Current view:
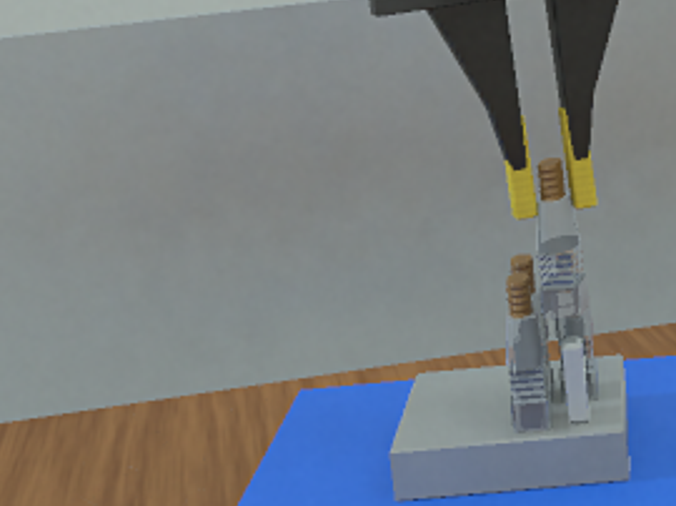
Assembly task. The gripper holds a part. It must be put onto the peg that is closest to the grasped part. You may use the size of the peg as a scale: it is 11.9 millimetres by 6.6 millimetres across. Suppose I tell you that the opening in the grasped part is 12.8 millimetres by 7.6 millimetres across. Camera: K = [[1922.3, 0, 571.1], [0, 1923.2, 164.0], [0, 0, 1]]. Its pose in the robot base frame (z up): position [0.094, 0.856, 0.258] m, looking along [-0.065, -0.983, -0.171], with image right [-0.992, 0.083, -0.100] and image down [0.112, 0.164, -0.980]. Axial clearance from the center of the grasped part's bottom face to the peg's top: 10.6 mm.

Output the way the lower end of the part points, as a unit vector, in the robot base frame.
[-0.01, -0.01, -1.00]
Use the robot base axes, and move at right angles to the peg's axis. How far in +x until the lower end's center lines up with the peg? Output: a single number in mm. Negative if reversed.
-1
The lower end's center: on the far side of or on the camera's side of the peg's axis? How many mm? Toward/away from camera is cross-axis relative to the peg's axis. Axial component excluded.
Can't tell exactly from this view: somewhere between 14 mm to the camera's side and 0 mm. A closer look or another angle would help.
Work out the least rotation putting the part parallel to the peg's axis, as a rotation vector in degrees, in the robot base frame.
[0, -1, 0]
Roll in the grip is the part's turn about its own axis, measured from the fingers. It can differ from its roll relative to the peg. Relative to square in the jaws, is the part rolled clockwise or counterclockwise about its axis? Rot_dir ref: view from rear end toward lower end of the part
Clockwise
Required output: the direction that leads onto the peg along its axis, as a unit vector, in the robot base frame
[0.00, 0.00, -1.00]
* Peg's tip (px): (571, 339)
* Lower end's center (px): (566, 311)
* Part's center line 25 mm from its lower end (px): (558, 238)
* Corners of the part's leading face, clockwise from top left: (553, 305), (590, 303), (580, 317), (542, 320)
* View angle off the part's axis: 75 deg
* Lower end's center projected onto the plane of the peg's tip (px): (570, 342)
